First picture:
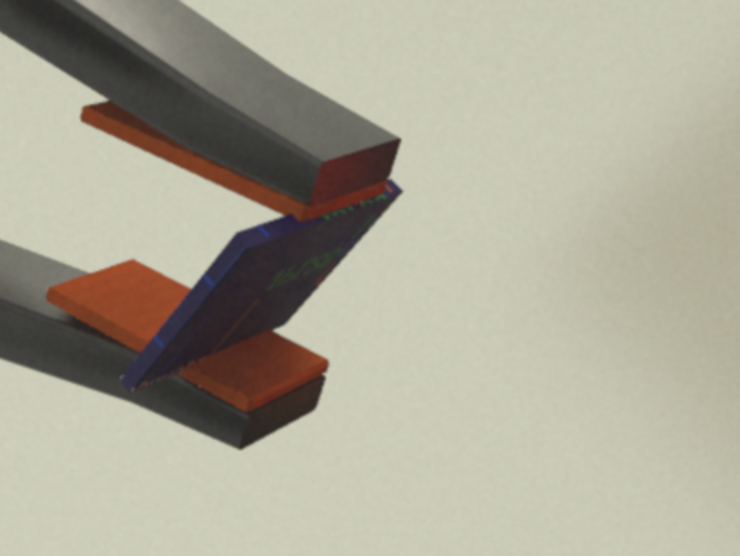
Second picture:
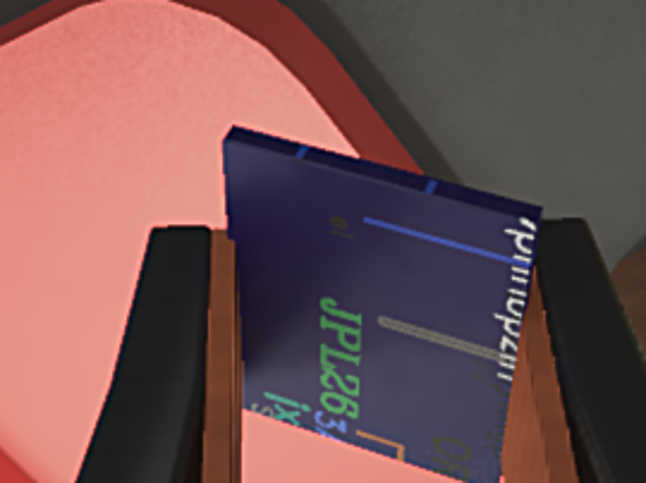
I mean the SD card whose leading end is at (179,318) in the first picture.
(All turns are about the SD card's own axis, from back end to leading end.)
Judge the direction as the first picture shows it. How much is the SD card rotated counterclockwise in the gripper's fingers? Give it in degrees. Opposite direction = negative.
-24
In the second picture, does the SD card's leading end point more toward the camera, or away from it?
Toward
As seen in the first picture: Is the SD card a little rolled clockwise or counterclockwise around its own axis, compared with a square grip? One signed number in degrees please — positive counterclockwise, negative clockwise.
-24
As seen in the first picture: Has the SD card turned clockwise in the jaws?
Yes
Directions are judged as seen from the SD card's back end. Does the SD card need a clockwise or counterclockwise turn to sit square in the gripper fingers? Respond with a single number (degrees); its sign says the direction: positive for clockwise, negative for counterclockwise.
24
